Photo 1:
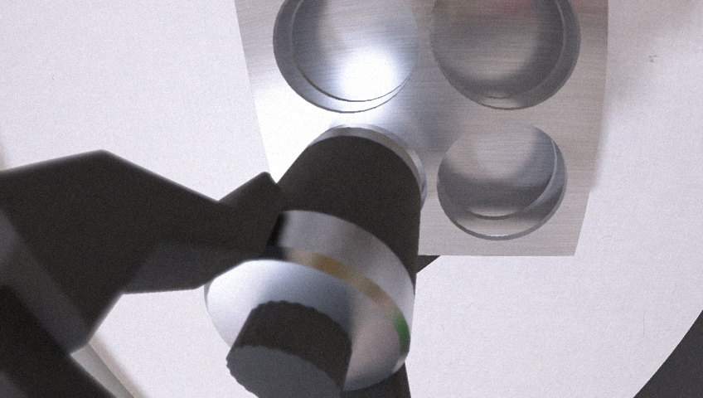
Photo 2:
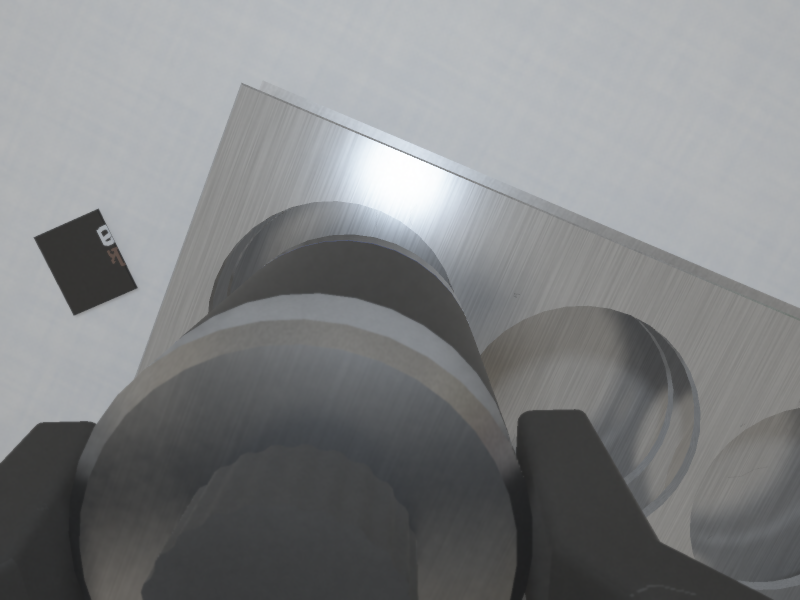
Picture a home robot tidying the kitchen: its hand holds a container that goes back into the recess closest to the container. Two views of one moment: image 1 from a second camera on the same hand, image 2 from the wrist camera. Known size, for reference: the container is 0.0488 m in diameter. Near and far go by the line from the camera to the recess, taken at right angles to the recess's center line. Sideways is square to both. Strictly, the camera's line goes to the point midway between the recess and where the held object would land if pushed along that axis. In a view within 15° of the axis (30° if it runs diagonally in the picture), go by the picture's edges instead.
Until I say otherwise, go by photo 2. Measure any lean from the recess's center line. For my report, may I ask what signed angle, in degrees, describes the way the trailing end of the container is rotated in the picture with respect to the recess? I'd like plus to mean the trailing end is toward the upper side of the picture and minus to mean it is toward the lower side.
-2°

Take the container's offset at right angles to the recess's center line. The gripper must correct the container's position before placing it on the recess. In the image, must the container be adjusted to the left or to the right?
To the left

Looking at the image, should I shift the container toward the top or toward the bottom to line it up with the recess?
Shift it toward the top of the image.
